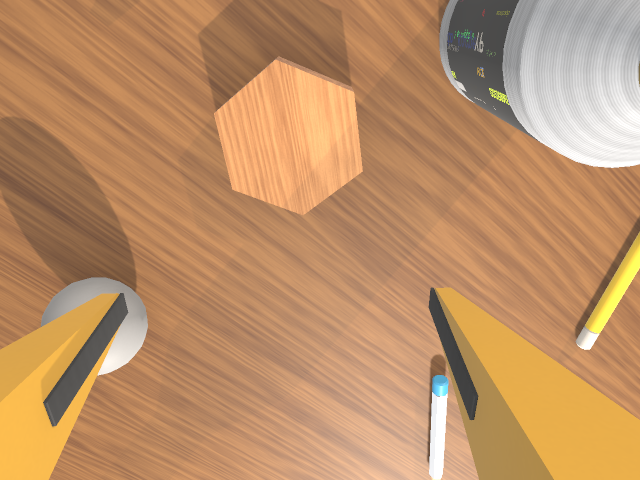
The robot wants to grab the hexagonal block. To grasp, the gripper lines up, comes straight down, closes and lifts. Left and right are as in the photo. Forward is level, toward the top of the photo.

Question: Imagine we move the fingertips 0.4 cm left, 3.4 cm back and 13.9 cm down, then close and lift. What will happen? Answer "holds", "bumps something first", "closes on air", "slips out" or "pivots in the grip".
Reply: slips out

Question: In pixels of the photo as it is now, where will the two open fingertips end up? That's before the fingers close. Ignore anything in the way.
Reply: (231, 206) and (356, 203)

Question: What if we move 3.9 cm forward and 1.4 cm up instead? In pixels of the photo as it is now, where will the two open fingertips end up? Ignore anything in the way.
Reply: (42, 136) and (476, 128)
